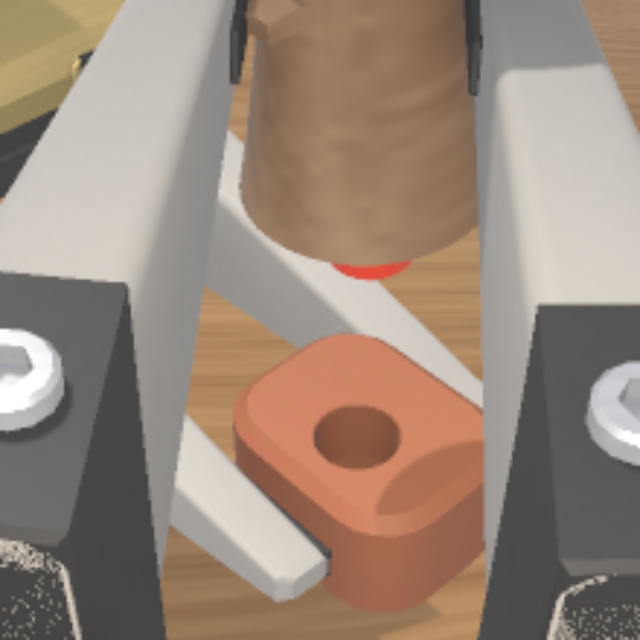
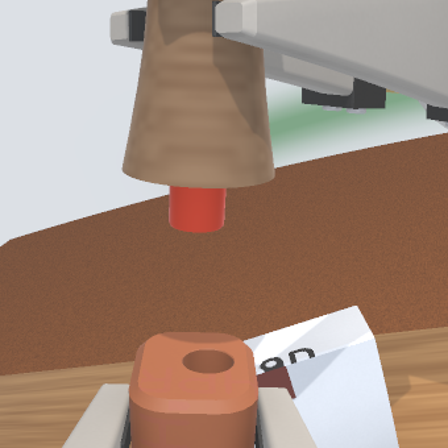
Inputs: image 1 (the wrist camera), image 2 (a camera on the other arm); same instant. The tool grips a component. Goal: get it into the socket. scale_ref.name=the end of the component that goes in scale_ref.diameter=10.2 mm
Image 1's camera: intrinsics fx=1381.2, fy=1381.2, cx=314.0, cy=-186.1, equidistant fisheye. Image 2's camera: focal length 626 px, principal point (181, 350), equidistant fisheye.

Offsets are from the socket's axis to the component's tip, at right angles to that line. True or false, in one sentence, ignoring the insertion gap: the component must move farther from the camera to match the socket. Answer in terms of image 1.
False, it must not move farther from the camera.
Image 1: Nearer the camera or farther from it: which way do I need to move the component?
Nearer the camera.
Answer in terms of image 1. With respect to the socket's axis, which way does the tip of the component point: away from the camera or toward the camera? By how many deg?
0°
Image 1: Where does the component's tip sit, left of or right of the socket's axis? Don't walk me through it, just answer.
right
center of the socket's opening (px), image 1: (357, 435)
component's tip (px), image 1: (371, 250)
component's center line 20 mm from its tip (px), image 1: (365, 105)
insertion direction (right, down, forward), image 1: [0.01, 0.91, 0.41]
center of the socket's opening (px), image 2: (208, 360)
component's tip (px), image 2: (196, 224)
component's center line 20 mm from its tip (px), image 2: (200, 116)
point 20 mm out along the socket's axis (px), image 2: (210, 267)
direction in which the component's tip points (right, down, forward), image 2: [-0.03, 0.87, 0.49]
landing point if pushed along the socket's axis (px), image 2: (194, 362)
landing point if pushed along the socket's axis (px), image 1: (367, 419)
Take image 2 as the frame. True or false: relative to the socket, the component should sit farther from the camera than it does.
True
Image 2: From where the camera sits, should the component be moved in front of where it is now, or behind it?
behind
